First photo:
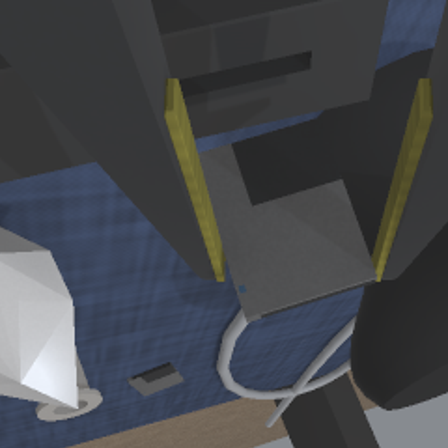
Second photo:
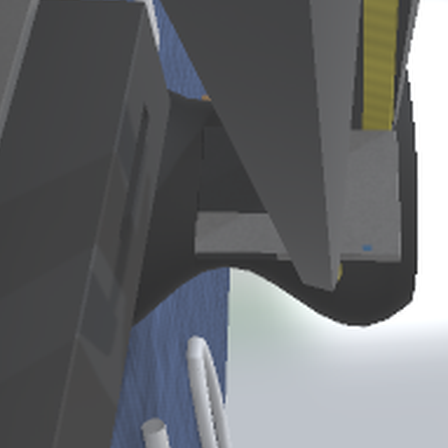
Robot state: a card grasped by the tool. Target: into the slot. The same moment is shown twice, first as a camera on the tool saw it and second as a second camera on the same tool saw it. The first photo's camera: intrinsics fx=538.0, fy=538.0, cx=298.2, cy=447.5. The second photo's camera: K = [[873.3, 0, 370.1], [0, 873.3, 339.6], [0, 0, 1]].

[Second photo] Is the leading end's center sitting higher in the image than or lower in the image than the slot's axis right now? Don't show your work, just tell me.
Lower
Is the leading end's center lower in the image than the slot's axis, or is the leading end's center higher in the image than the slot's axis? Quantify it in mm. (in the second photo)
2 mm lower
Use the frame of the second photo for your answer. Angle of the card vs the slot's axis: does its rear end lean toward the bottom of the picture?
No
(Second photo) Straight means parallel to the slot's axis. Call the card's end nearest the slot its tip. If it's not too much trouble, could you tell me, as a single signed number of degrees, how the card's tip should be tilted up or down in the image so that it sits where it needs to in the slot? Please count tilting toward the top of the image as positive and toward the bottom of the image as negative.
+2°
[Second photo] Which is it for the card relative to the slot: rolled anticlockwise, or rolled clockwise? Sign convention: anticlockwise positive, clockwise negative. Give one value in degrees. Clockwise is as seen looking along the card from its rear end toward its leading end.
1
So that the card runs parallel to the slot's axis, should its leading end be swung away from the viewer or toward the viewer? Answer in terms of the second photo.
Away
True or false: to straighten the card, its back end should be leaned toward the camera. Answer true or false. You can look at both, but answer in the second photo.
true
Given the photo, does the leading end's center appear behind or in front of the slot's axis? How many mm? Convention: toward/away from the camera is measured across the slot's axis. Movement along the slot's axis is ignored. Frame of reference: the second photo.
3 mm behind
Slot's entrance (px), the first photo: (240, 75)
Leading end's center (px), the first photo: (256, 139)
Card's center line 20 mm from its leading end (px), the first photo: (290, 238)
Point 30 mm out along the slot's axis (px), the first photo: (284, 229)
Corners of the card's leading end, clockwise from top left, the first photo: (191, 154), (319, 116), (319, 124), (193, 161)
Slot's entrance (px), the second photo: (134, 173)
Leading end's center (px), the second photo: (199, 190)
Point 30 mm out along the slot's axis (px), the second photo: (327, 182)
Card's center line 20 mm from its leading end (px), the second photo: (324, 192)
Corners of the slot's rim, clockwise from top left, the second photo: (144, 101), (149, 117), (124, 250), (118, 236)
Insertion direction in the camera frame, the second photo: [-1.00, -0.04, -0.02]
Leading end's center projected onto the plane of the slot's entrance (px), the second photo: (140, 188)
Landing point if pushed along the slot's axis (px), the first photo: (243, 93)
